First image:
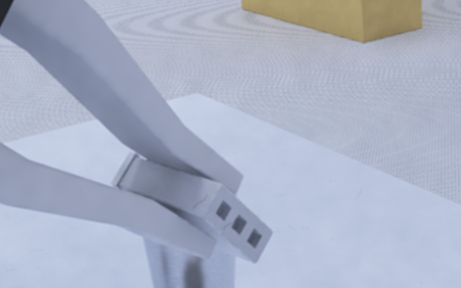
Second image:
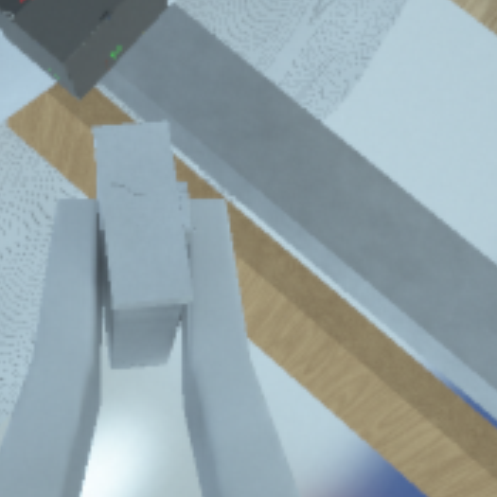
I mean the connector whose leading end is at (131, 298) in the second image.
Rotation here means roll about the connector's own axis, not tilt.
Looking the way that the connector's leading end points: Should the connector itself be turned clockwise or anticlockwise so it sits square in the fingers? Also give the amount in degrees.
clockwise, 7°
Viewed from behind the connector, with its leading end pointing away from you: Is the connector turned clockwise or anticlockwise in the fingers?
anticlockwise
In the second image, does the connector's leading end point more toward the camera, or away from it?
away
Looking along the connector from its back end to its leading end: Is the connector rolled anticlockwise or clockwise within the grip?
anticlockwise
